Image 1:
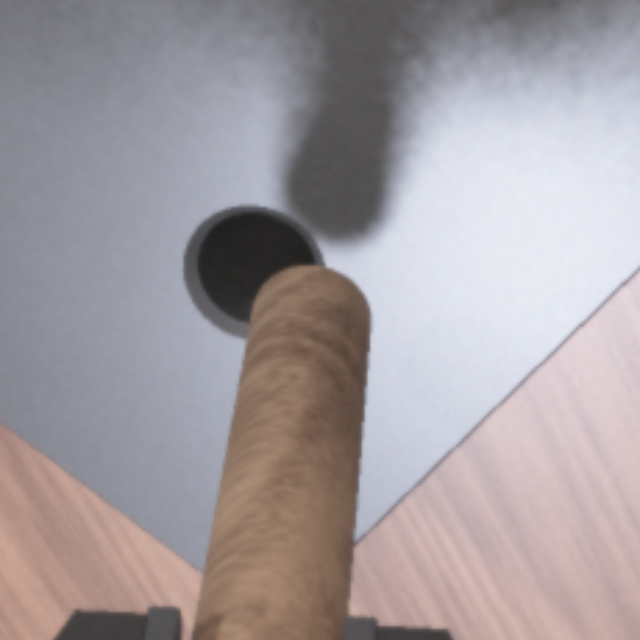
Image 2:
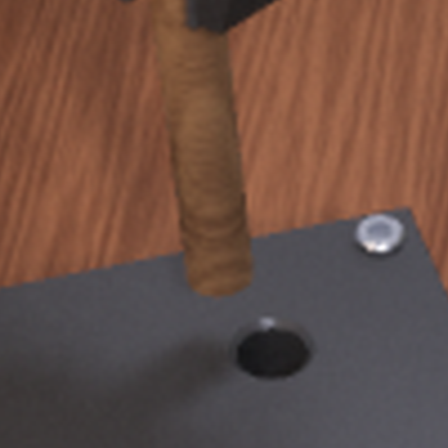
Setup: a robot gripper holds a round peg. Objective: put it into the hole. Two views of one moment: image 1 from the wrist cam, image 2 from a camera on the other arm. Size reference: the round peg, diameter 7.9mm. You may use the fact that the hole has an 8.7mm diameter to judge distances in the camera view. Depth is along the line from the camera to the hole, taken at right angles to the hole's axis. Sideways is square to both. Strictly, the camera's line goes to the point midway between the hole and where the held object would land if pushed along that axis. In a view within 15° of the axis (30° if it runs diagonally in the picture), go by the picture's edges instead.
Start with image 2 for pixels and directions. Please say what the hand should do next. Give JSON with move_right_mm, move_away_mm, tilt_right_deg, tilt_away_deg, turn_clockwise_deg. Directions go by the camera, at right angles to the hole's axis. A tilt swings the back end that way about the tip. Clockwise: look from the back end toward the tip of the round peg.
{"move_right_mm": 5.7, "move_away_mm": -1.9, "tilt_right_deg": 3, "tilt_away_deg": -4, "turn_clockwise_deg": 0}
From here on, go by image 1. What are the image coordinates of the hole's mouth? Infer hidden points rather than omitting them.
(254, 274)
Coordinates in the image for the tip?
(311, 320)
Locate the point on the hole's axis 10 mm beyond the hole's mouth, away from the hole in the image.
(229, 337)
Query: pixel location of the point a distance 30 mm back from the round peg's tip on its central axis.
(277, 582)
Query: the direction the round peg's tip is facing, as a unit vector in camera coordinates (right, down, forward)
[0.03, -0.60, 0.80]
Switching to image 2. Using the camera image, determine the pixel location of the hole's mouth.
(272, 348)
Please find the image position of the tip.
(220, 275)
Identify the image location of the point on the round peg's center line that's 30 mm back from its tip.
(194, 64)
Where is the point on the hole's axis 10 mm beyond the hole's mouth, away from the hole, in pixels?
(269, 289)
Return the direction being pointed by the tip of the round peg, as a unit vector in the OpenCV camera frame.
[0.05, 0.70, 0.71]
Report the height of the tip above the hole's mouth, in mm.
10.7 mm
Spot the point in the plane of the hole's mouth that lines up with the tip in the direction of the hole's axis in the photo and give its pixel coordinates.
(224, 339)
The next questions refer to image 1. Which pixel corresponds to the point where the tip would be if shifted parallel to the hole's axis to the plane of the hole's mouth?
(334, 253)
